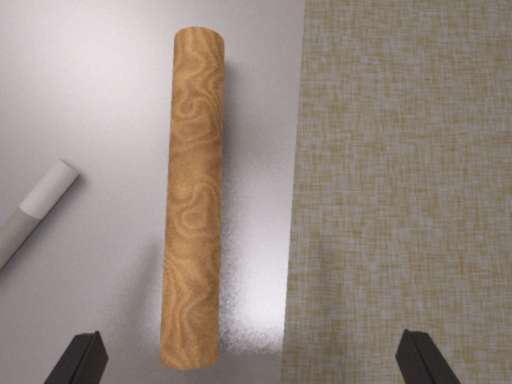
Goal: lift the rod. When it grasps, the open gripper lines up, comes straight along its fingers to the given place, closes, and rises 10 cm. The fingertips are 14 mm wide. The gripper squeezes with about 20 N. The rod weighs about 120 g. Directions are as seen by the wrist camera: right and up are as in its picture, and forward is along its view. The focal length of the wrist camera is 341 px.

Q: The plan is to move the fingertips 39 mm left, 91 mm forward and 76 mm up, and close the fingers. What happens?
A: The fingers miss it, and close on air.
